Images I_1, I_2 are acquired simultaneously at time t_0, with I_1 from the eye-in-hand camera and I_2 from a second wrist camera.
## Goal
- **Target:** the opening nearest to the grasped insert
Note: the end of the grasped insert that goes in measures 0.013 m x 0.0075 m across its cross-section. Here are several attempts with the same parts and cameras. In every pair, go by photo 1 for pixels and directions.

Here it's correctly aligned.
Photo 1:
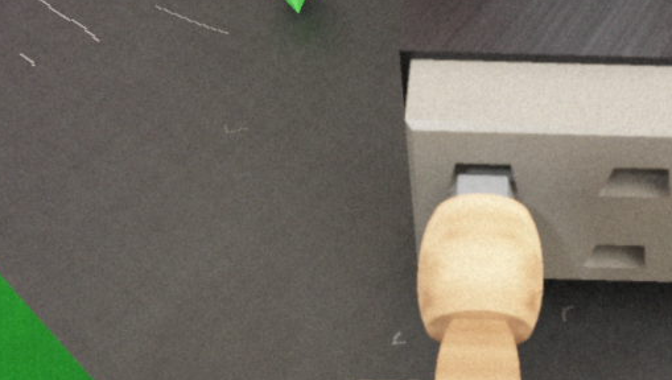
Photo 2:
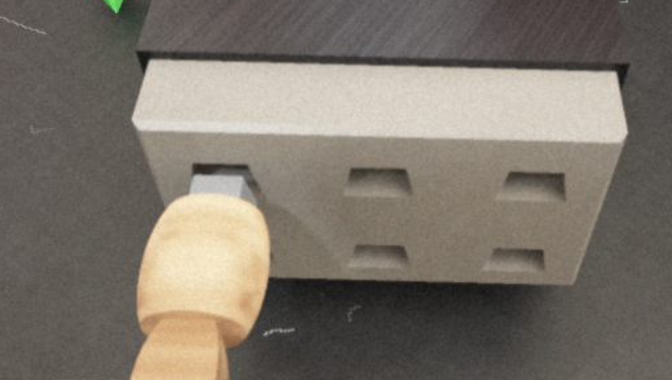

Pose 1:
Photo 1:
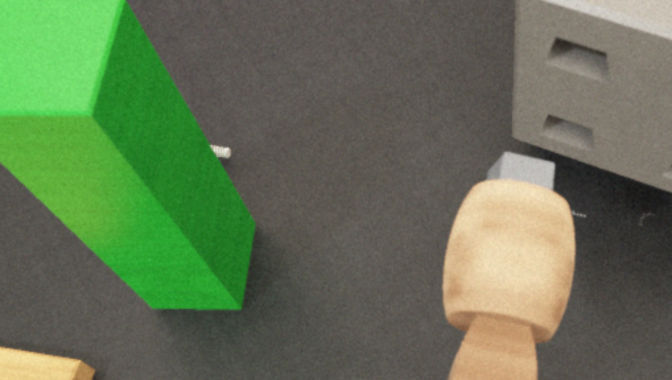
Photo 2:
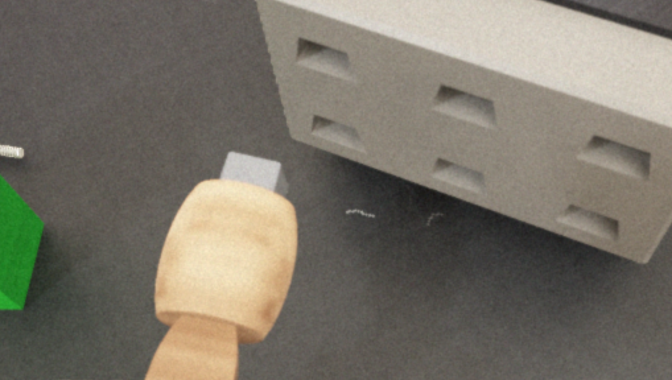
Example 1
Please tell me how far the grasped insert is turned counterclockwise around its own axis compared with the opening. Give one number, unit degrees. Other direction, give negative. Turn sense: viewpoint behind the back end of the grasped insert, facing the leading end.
-11
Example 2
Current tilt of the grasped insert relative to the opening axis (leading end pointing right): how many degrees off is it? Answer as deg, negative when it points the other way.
-14
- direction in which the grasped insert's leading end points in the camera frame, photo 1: [0.16, -0.90, 0.41]

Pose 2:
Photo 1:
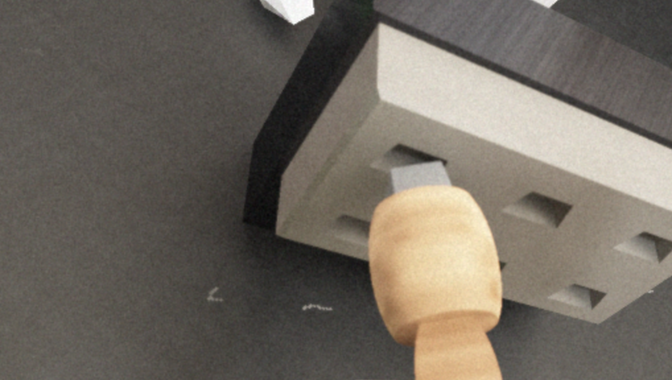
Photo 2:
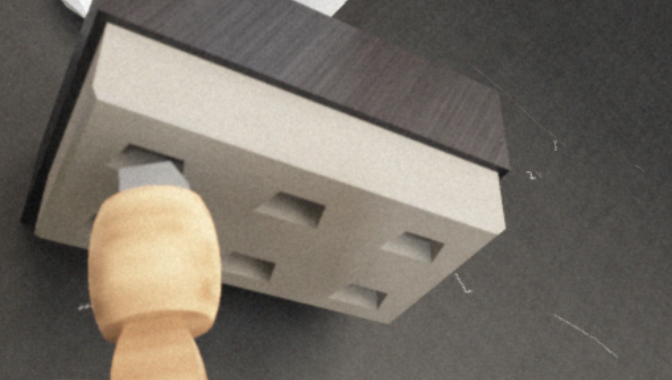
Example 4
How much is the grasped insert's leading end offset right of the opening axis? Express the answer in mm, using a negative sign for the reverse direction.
0.7
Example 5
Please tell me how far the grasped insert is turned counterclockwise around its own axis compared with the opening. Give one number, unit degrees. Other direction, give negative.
31
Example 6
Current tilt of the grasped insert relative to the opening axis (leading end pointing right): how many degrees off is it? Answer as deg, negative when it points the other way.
-9
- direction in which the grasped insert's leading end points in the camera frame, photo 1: [-0.20, -0.86, 0.46]
